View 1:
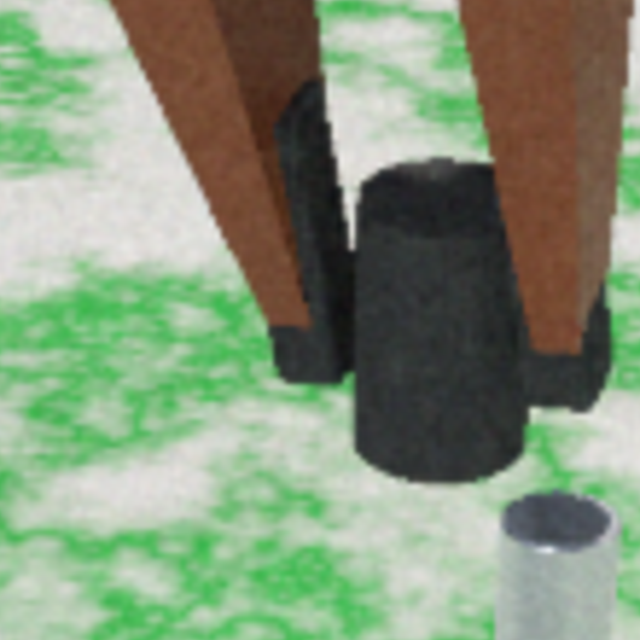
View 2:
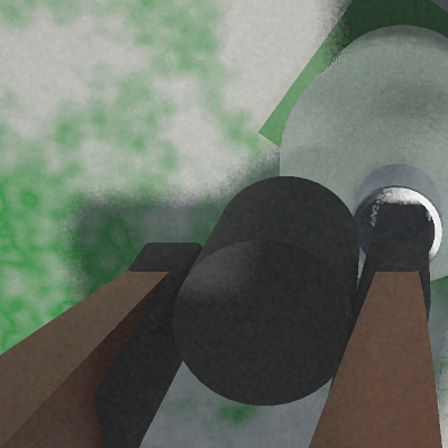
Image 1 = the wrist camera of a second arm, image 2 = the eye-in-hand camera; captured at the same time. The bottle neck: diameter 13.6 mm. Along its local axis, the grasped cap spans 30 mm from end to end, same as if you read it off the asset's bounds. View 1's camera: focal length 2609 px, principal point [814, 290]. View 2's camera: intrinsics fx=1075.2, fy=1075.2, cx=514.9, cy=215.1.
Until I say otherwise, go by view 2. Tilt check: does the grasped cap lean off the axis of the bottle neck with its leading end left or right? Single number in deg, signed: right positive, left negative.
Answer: -1

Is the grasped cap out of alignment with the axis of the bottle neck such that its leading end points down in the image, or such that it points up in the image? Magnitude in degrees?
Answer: up, 3°

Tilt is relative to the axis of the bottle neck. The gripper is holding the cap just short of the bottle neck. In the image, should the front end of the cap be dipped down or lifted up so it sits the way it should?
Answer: down
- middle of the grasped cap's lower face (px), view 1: [439, 439]
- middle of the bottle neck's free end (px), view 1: [560, 519]
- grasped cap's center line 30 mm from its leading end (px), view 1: [449, 198]
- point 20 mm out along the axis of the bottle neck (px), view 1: [570, 358]
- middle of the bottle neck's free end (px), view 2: [396, 232]
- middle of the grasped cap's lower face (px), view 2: [288, 244]
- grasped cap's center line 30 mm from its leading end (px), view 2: [264, 324]
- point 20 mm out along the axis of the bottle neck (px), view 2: [393, 268]
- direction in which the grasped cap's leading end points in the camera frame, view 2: [-0.11, -0.27, 0.96]
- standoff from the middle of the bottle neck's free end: 6.9 mm
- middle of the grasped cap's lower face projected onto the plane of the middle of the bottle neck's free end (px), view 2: [293, 233]
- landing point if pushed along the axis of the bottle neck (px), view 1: [437, 494]

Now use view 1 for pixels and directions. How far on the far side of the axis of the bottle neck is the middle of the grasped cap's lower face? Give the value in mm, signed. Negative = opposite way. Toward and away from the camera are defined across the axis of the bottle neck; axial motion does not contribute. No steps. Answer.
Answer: +4.5

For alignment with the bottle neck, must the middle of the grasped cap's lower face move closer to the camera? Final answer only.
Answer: yes
